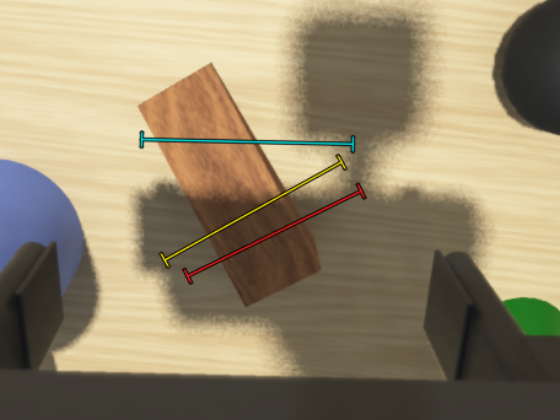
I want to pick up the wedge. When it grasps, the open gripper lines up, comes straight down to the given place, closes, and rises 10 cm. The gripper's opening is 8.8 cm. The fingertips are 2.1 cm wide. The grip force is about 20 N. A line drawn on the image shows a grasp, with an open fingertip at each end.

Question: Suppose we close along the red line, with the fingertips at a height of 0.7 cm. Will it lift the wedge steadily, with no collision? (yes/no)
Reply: yes
